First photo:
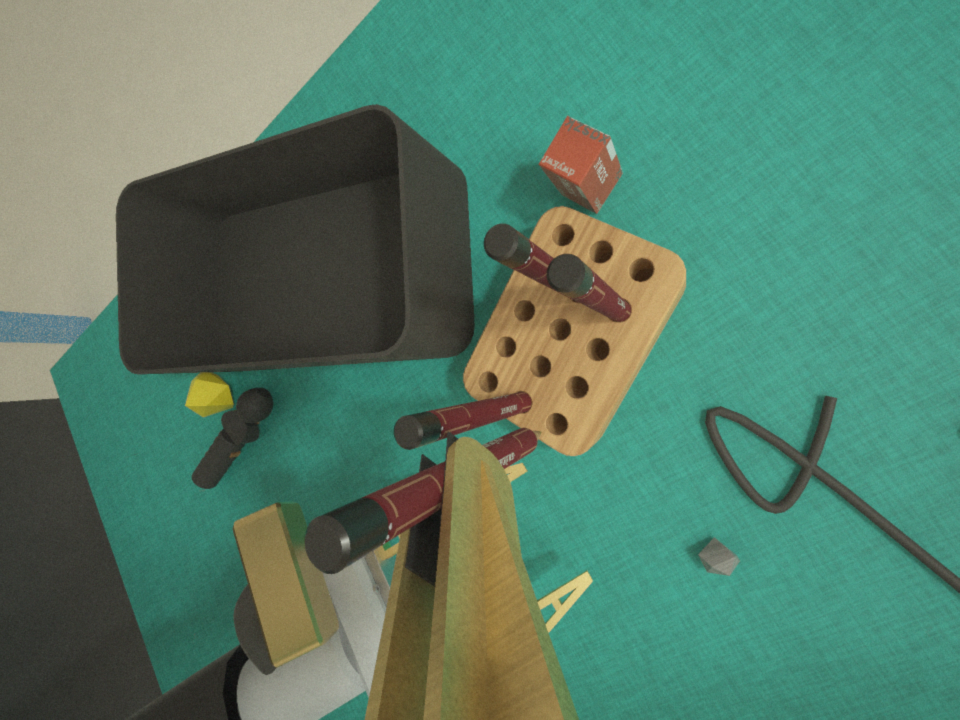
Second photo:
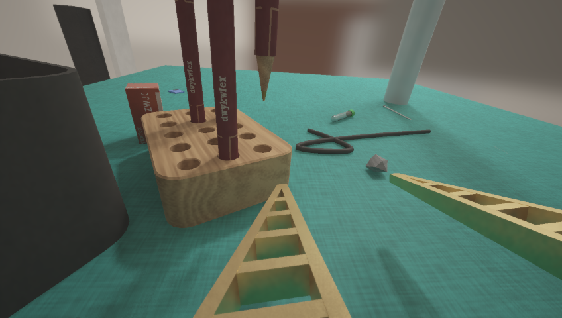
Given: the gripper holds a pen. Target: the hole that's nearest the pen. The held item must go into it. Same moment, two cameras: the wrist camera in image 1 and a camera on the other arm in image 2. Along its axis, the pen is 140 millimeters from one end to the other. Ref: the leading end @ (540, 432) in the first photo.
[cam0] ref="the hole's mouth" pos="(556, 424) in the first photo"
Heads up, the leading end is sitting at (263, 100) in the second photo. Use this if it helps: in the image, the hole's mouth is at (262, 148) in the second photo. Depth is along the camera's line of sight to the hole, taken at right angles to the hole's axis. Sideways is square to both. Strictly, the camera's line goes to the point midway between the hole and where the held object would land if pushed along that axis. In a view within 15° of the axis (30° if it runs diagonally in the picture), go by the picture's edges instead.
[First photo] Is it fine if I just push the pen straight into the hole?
Yes. It's lined up and straight, so push it straight in.
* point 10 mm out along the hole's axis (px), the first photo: (551, 426)
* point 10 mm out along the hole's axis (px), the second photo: (262, 133)
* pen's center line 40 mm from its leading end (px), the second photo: (266, 13)
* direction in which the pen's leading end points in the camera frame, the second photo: [-0.07, 0.87, 0.48]
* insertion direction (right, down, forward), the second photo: [-0.07, 0.88, 0.47]
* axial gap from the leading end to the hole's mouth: 29.0 mm
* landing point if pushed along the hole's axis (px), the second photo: (262, 148)
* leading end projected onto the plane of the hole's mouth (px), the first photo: (556, 424)
